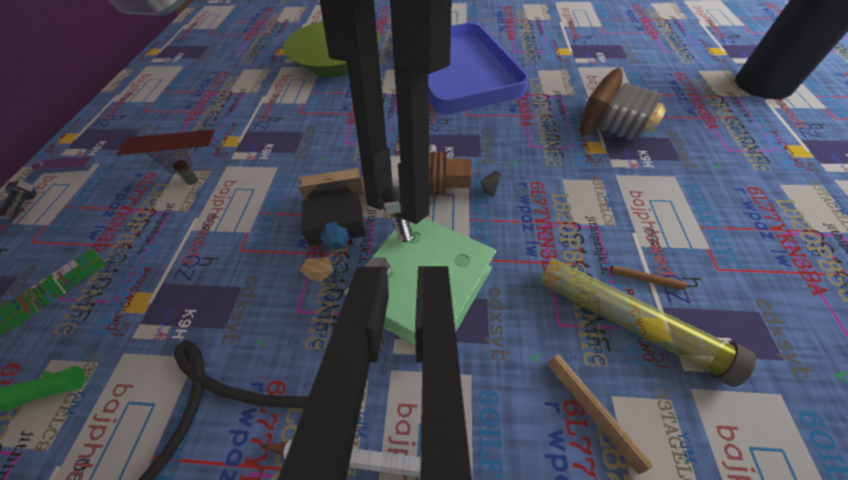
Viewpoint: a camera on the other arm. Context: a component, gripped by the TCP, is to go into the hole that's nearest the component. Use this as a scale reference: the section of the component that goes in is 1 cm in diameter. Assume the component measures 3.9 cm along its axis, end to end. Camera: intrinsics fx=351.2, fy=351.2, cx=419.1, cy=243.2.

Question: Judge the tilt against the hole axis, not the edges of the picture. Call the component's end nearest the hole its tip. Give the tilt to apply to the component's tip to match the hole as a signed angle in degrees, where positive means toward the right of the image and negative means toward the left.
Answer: -7.0°
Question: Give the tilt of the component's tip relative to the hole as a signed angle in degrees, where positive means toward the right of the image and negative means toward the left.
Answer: +7.0°
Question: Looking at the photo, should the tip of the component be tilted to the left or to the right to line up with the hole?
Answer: To the left.
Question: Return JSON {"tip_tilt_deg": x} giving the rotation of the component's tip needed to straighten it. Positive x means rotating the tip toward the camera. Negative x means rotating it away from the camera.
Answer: {"tip_tilt_deg": -5.4}
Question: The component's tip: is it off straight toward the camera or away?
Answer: Toward, by 5.4°.
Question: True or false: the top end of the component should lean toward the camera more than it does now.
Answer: True
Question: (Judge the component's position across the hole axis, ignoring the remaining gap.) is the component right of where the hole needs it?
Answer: no
